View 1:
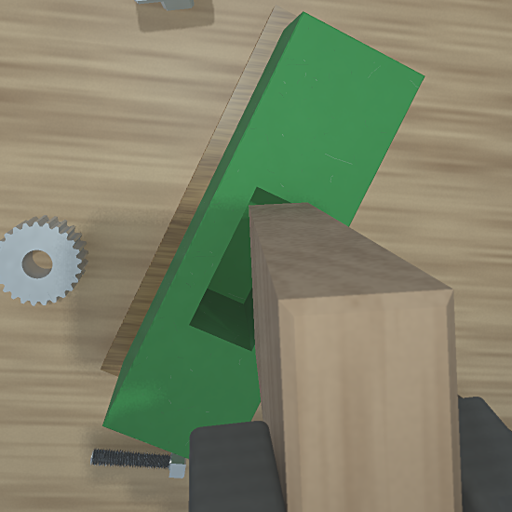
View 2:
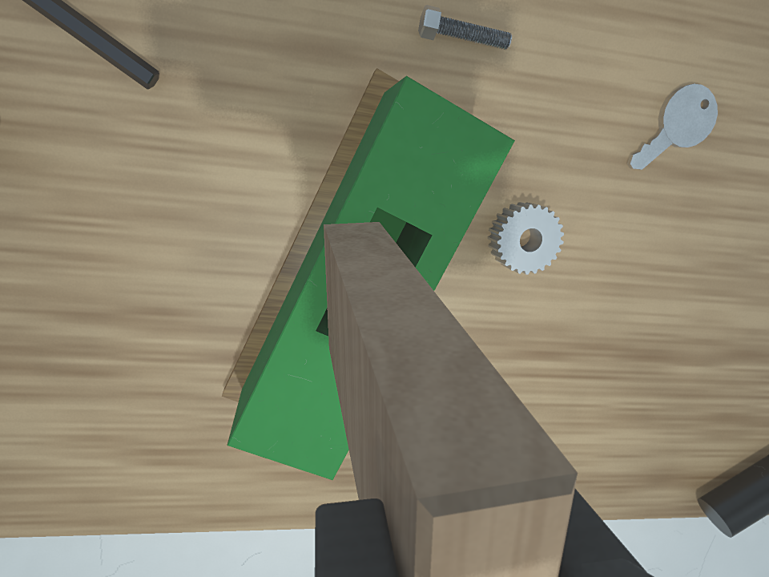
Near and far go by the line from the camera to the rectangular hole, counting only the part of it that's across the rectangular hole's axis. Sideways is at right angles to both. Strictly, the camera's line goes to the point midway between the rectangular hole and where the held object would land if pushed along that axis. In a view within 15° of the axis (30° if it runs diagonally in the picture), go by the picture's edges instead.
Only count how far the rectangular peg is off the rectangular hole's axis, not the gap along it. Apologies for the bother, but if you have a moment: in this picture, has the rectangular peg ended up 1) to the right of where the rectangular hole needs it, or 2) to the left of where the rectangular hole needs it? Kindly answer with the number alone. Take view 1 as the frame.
1

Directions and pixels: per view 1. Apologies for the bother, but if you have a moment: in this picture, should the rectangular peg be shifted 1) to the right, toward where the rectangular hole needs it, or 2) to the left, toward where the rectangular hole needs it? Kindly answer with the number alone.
2

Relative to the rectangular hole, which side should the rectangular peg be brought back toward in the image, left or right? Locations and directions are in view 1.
Left

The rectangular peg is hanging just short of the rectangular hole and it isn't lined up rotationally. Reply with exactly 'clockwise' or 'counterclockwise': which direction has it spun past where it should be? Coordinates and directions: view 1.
counterclockwise

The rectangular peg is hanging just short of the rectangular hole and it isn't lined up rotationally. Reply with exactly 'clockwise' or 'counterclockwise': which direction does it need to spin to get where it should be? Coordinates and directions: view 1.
clockwise

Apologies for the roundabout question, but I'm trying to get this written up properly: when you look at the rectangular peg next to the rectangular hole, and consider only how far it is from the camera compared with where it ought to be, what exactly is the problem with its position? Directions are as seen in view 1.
It's too far from the camera

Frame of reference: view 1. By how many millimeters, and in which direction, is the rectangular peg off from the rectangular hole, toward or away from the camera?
2.5 mm away from the camera

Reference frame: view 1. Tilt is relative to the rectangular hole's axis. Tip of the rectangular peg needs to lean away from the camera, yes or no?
No

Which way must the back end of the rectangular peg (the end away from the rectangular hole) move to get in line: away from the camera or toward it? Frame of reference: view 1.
Away from the camera
